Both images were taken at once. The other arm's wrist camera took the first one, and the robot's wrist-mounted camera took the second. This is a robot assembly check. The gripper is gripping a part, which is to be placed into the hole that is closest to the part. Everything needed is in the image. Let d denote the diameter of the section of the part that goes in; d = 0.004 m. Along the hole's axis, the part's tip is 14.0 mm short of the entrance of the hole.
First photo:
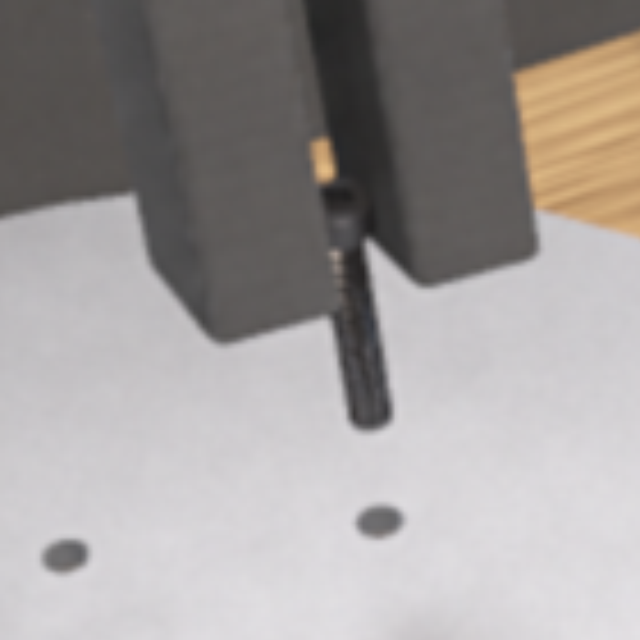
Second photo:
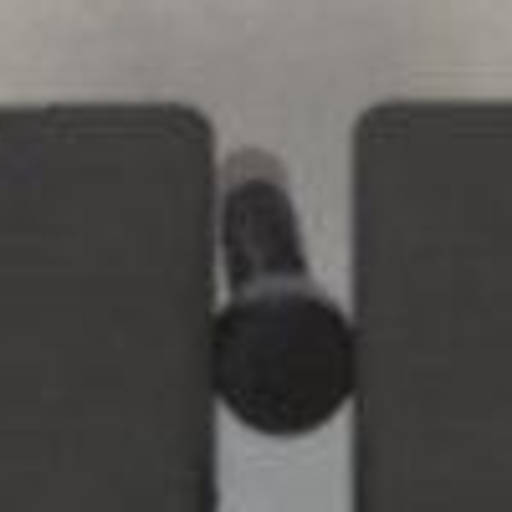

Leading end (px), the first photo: [371, 418]
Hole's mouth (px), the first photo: [379, 521]
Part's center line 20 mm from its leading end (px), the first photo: [339, 234]
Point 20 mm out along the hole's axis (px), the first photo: [358, 349]
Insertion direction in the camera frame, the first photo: [0.06, 0.69, 0.72]
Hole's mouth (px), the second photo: [249, 186]
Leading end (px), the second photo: [256, 217]
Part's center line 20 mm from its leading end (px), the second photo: [280, 341]
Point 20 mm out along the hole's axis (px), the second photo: [255, 293]
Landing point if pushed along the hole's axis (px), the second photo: [252, 149]
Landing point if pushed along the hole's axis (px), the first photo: [386, 536]

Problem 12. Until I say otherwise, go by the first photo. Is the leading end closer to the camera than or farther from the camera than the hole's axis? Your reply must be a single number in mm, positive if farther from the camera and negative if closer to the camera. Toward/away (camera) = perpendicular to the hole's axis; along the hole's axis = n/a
-2.0

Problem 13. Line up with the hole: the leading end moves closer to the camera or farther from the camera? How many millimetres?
Farther, 2.0 mm

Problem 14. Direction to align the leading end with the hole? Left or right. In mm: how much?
Left, 0.4 mm
